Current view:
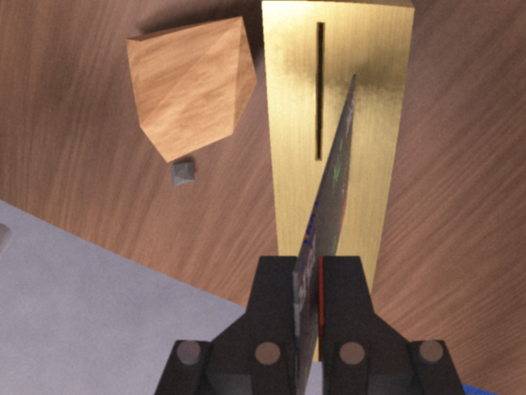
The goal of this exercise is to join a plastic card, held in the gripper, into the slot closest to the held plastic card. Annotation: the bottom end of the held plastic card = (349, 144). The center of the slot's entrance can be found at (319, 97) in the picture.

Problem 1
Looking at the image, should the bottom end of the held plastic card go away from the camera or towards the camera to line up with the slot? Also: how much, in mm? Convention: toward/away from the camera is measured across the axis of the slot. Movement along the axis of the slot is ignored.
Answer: Towards, 13.7 mm
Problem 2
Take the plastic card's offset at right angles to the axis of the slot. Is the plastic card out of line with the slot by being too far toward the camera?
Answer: No
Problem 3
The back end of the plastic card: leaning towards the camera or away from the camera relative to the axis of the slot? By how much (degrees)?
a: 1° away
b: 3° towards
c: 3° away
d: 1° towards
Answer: b
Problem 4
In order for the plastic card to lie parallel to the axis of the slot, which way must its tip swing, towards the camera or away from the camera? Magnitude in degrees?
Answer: Towards, 3°
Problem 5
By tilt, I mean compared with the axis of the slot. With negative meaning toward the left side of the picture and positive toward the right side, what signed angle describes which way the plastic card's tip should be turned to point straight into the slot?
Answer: -7°
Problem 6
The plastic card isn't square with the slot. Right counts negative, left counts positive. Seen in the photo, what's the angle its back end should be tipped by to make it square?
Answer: -7°
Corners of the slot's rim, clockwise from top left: (318, 25), (323, 26), (320, 158), (316, 157)
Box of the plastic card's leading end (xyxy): [344, 77, 356, 201]
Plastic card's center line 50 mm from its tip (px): (326, 241)
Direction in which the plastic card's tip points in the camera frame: [0.19, -0.68, 0.71]
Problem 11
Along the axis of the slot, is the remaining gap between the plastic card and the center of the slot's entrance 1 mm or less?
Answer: No
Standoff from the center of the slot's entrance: 8.4 mm
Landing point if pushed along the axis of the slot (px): (350, 132)
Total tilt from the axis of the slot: 8°
